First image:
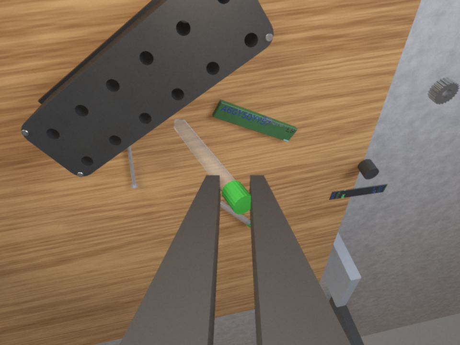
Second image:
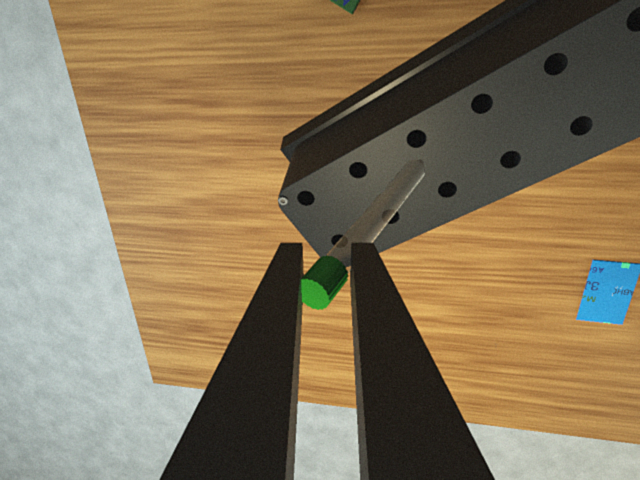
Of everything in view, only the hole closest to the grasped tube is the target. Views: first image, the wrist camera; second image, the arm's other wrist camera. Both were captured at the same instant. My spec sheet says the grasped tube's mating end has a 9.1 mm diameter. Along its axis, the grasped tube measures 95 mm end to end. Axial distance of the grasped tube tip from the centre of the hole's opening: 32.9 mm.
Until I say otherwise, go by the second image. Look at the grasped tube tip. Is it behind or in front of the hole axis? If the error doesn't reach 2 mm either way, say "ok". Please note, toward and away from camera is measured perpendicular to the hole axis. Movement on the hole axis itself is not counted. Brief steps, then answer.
The second image: tip at (421, 162), hole at (416, 138)
The first image: tip at (176, 120), hole at (177, 94)
Let g be the gap along the axis, d the offset away from the second image's camera, and s the offset to the right in the second image
s ≈ 1.0 mm
In the second image it looks 10.0 mm out along the axis: 0.43 g + 0.9 d = 10.0
In the first image it looks 17.2 mm out along the axis: 0.39 g - 0.84 d + 0.38 s = 17.2
Solving: g = 33.0 mm, d = -4.7 mm
So: In front
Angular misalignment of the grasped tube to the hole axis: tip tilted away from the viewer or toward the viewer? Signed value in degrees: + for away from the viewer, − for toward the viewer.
5
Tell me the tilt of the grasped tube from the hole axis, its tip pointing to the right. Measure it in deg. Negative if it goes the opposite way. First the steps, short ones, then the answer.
Tip at (421, 162)
50 mm back along its center line: (374, 219)
If it were straight, that would be at (428, 229)
The difference has a component of 53.0 px to the left
At about 2.87 px/mm, that's 53.0 / 2.87 = 18.5 mm
Its rear end leans asin(18.5 / 50) = 22° that way, so its tip points to the right
So: 22
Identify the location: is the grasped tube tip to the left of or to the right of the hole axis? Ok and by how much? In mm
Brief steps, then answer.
Tip at (421, 162), hole at (416, 138)
Gap along the axis ≈ 32.9 mm
Pushed straight in, it lands at (417, 129)
Its miss has a component of 2.2 px to the right
Scale that way ≈ 2.11 px/mm
Offset = 2.2 / 2.11 = 1.0 mm
So: 1.0 mm right
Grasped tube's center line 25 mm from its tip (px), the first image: (189, 136)
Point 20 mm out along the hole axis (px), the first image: (176, 105)
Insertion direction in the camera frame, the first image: [-0.09, -0.60, 0.79]
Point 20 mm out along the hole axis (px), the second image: (418, 158)
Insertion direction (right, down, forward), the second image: [0.11, -0.60, 0.79]
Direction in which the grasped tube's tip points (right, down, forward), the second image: [0.48, -0.52, 0.71]
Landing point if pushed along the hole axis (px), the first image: (178, 100)
